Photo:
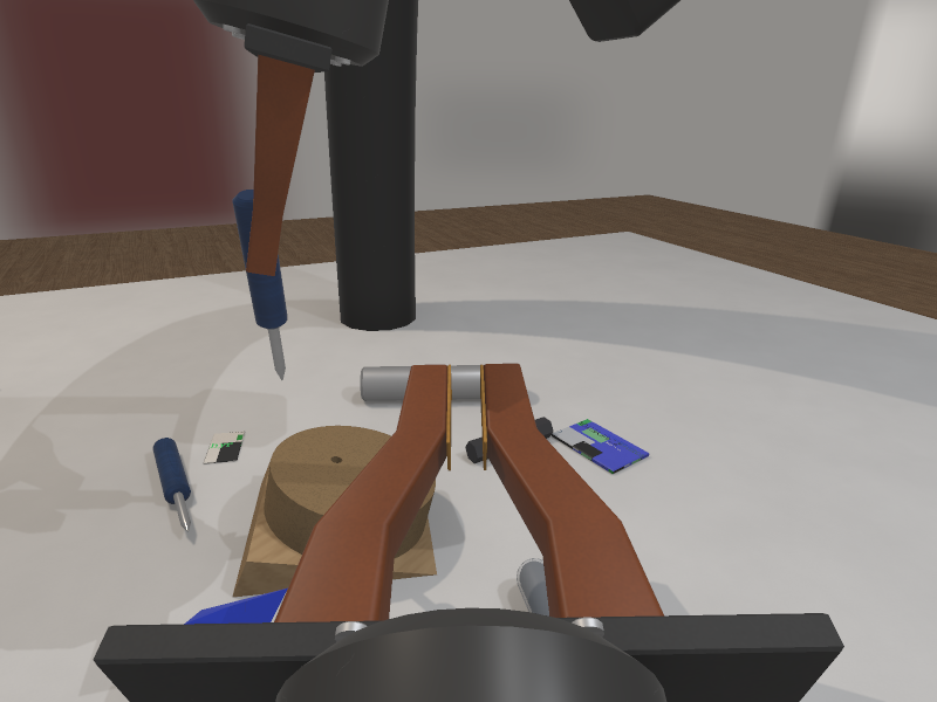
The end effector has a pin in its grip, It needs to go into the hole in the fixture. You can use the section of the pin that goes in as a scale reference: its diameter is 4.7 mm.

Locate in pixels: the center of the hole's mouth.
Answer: (336, 459)
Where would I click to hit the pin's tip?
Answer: (282, 380)
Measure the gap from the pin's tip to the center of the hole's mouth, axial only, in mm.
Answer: 44 mm
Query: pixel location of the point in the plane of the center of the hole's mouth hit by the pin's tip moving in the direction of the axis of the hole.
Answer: (270, 460)
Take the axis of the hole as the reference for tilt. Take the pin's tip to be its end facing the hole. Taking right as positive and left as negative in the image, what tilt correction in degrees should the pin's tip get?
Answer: -12°
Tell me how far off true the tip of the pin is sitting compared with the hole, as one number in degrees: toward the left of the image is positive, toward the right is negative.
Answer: -12°
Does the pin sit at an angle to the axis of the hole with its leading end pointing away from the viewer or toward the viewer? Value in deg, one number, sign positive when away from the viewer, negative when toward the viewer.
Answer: 17
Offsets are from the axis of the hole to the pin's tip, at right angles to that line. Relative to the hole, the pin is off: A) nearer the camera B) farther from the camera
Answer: A
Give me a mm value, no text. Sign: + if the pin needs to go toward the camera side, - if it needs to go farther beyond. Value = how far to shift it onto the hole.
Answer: -7
